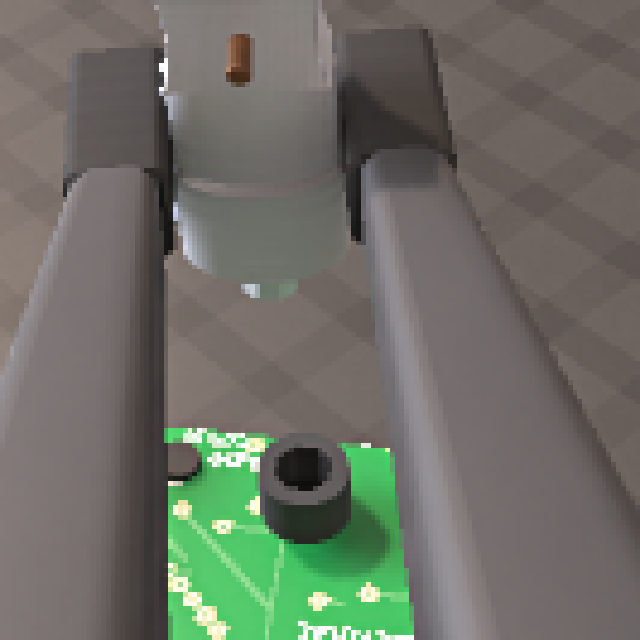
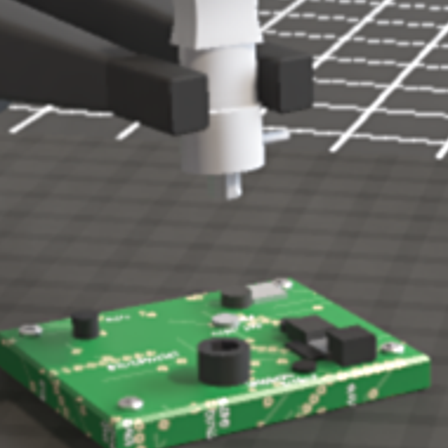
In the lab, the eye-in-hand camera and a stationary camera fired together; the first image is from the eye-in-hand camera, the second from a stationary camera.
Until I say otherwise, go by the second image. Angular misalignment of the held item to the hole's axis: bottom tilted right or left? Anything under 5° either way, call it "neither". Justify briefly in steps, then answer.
Bottom at (224, 195)
30 mm back along its center line: (216, 29)
If it were straight, that would be at (218, 31)
The difference has a component of 1.7 px left
At about 5.77 px/mm, that's 1.7 / 5.77 = 0.3 mm
Its rear end leans asin(0.3 / 30) = 1° that way, so its bottom points right
Final answer: neither

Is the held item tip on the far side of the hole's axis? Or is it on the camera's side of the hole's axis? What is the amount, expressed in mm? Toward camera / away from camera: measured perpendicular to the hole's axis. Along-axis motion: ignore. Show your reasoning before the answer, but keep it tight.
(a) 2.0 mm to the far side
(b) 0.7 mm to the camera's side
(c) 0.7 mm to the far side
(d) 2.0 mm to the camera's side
The second image: bottom at (224, 195), hole at (223, 345)
The first image: bottom at (271, 281), hole at (303, 468)
Let g be the gap along the axis, d the offset away from the second image's camera, and s the offset to the right in the second image
s ≈ 1.1 mm
In the second image it looks 27.4 mm out along the axis: 0.93 g + 0.36 d = 27.4
In the first image it looks 17.7 mm out along the axis: 0.64 g - 0.61 d + 0.47 s = 17.7
Solving: g = 28.7 mm, d = 2.0 mm
Final answer: a

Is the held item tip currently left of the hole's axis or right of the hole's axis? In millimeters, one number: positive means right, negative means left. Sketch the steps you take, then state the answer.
Bottom at (224, 195), hole at (223, 345)
Gap along the axis ≈ 28.6 mm
Pushed straight in, it lands at (229, 342)
Its miss has a component of 6.0 px right
Scale that way ≈ 5.43 px/mm
Offset = 6.0 / 5.43 = 1.1 mm
Final answer: 1.1

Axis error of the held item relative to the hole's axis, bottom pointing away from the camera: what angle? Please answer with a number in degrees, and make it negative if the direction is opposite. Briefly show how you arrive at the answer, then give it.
Bottom at (224, 195)
30 mm back along its center line: (216, 29)
If it were straight, that would be at (218, 31)
The difference has a component of 2.0 px away from the camera
At about 1.27 px/mm, that's 2.0 / 1.27 = 1.6 mm
Its rear end leans asin(1.6 / 30) = 3° that way, so its bottom points towards the camera
Final answer: -3

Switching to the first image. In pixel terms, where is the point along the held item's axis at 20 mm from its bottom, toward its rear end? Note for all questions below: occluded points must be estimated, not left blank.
(254, 128)

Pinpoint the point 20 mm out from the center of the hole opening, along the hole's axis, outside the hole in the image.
(295, 336)

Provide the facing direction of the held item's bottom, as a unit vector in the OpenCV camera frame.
[0.13, 0.75, 0.65]

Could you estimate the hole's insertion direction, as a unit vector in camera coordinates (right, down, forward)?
[0.10, 0.79, 0.61]

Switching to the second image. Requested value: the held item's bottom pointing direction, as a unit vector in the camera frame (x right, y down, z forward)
[-0.04, 0.92, 0.38]

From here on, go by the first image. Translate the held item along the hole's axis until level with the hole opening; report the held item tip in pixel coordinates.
(284, 475)
